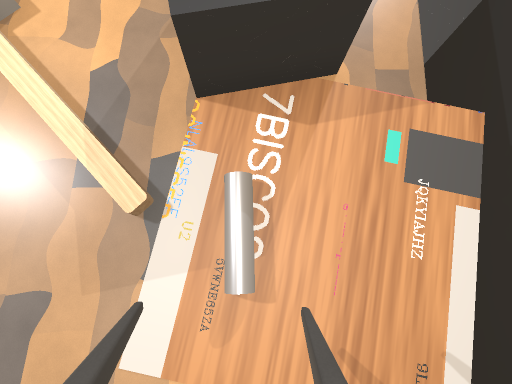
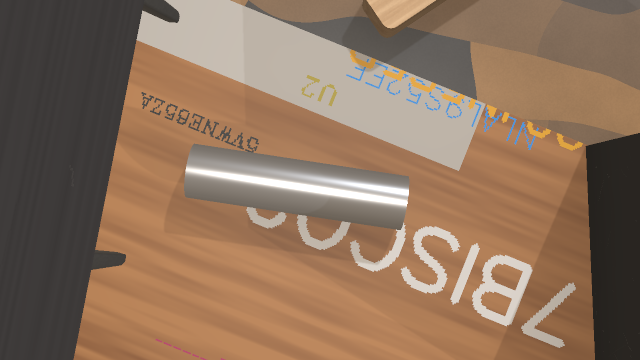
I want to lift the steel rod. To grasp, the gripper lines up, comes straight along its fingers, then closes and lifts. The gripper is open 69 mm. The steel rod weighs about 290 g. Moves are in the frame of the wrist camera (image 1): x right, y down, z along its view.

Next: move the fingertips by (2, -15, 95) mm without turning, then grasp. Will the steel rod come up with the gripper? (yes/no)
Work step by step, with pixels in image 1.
Open fingertips: (193, 238) and (285, 241)
Their height above the table: 20 mm
Way in: clear.
The fingers overlap it by 5 mm from their tips.
They meet a corner or a slope.
That's too steep for friction to hold.
Answer: no

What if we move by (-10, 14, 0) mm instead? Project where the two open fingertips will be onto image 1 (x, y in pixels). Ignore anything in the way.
(119, 338) and (277, 342)

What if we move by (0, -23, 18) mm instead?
(157, 244) and (295, 249)

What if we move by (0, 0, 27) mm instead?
(162, 286) and (293, 290)

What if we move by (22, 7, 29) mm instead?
(204, 298) and (333, 303)

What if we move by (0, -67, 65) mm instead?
(180, 165) and (286, 169)

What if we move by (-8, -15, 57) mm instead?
(164, 248) and (275, 252)
